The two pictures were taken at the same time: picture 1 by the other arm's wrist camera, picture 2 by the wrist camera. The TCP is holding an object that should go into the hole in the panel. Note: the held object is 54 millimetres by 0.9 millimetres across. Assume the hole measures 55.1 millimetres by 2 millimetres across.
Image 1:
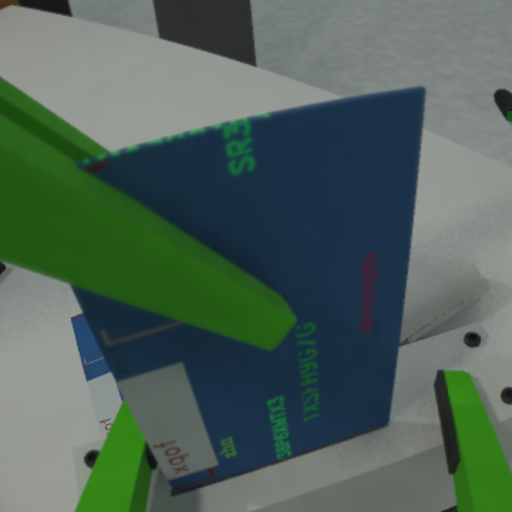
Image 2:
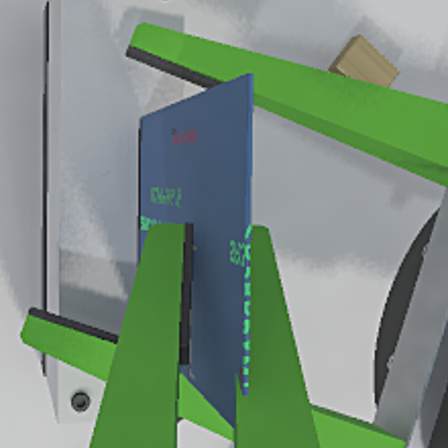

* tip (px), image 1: (283, 457)
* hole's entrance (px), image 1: (281, 458)
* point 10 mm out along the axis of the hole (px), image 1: (277, 437)
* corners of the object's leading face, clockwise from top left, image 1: (179, 488), (382, 422), (383, 425), (180, 491)
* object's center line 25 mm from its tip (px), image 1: (273, 397)
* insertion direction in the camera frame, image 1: [0.03, 0.62, 0.78]
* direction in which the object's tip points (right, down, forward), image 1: [0.03, 0.62, 0.78]
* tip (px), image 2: (141, 222)
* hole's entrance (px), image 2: (141, 224)
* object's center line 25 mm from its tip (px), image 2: (162, 229)
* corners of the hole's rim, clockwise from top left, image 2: (139, 118), (146, 118), (144, 330), (136, 330)
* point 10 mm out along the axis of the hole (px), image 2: (149, 227)
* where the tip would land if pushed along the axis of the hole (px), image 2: (141, 222)
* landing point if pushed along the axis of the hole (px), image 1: (283, 457)
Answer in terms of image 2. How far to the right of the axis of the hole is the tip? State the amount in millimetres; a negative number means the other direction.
0.0
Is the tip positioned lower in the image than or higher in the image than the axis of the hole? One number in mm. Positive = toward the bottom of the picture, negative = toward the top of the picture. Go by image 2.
-0.5
